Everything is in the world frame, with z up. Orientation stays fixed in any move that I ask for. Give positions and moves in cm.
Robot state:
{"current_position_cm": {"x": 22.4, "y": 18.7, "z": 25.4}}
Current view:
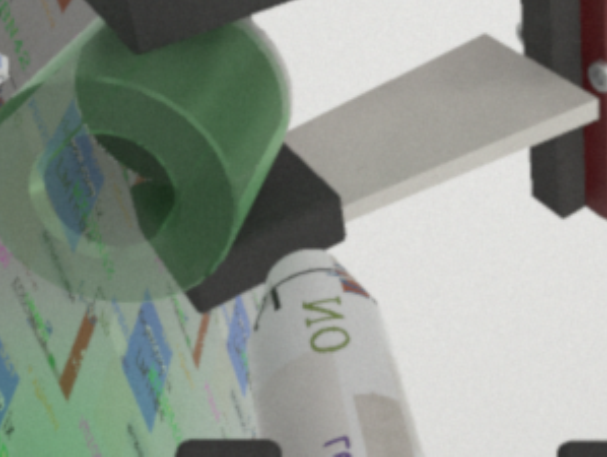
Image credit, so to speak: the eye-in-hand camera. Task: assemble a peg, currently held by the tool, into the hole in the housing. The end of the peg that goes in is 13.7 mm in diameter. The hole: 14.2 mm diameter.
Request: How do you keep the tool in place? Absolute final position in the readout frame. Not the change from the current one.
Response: {"x": 22.4, "y": 18.7, "z": 25.4}
